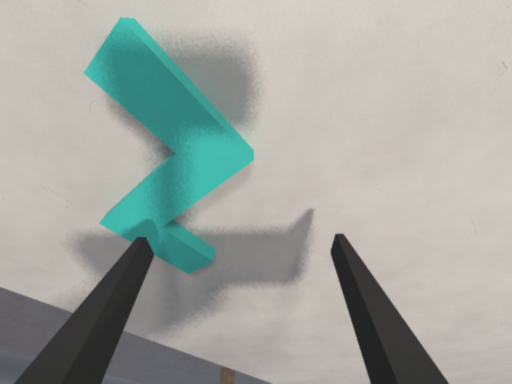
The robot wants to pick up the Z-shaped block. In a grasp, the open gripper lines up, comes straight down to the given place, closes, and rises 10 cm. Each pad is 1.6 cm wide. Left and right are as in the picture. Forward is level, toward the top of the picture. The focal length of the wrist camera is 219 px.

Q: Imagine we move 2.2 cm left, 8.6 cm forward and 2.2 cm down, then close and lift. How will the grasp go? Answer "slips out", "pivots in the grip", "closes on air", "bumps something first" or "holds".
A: slips out

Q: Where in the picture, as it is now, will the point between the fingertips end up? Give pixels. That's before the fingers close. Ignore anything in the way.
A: (173, 38)

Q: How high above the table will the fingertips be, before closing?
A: 0.7 cm
